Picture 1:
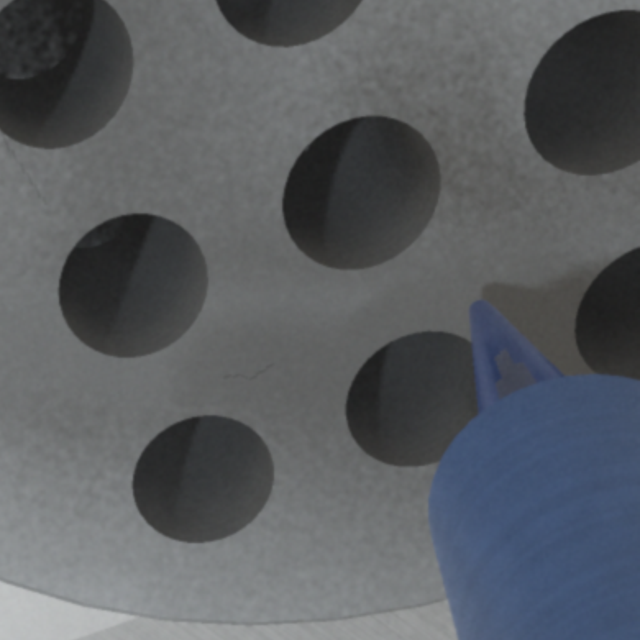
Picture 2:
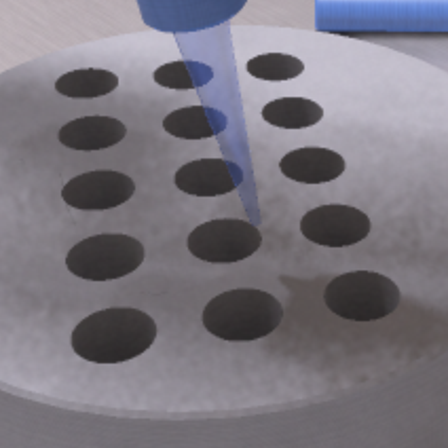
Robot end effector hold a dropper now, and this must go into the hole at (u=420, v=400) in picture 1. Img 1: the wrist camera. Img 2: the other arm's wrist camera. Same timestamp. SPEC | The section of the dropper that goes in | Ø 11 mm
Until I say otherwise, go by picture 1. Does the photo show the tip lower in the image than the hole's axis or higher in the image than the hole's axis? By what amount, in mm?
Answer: Higher, 14.2 mm
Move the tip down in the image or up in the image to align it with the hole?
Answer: Down
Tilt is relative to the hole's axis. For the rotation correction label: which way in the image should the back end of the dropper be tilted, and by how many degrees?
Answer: Right, 11.6°
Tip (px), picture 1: (480, 310)
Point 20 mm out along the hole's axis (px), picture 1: (482, 469)
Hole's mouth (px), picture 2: (242, 314)
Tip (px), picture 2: (256, 223)
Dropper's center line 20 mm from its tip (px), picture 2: (233, 142)
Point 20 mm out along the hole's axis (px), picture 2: (238, 237)
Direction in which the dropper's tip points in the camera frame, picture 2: [0.11, 0.83, 0.55]
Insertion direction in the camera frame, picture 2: [-0.09, 0.82, 0.57]
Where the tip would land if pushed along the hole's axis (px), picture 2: (258, 270)
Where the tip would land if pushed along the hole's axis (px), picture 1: (439, 276)
